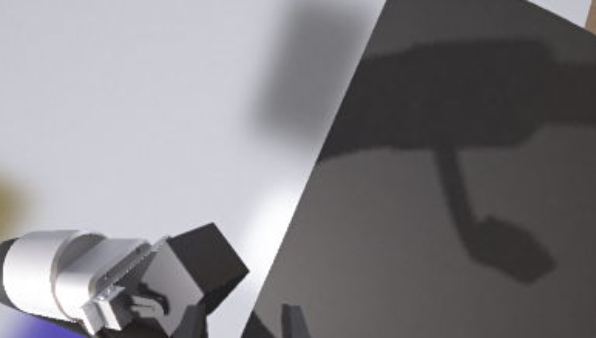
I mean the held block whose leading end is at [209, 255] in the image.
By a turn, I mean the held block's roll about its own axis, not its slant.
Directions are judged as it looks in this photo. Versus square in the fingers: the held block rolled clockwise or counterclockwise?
Clockwise

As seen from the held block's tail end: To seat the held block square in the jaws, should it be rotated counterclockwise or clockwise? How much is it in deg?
15° clockwise

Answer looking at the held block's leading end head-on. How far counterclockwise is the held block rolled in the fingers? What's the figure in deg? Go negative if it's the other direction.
-15

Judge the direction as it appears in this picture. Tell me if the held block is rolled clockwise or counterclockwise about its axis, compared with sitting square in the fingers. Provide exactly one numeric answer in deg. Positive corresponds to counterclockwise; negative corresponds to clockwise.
-15
